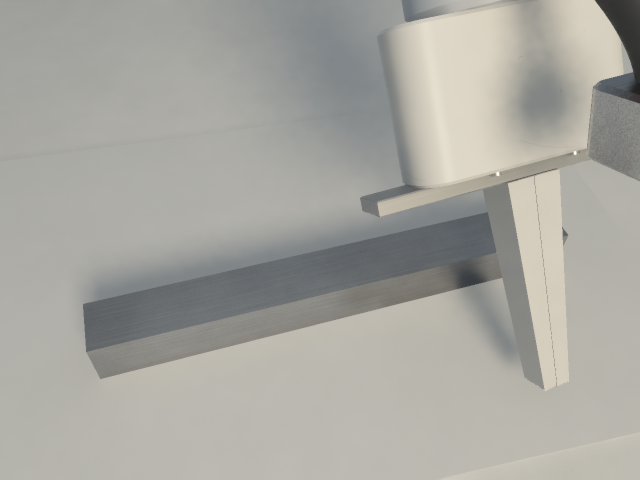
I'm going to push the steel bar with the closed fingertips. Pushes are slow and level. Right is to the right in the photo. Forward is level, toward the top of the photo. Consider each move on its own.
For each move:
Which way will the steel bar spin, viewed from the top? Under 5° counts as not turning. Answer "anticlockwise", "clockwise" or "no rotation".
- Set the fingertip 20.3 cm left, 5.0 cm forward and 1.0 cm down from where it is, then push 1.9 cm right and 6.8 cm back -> anticlockwise
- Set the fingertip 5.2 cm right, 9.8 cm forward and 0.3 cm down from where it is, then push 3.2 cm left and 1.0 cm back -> no rotation
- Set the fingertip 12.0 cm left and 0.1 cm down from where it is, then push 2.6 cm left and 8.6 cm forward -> clockwise
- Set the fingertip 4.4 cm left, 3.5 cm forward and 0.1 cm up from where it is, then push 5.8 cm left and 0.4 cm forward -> no rotation
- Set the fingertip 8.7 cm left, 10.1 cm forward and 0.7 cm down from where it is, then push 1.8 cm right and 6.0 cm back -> clockwise
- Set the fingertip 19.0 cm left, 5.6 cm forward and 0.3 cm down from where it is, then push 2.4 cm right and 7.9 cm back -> anticlockwise
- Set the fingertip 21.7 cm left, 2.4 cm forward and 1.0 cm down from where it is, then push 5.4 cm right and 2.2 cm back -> anticlockwise
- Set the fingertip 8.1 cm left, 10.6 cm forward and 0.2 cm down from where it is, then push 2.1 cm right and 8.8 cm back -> clockwise
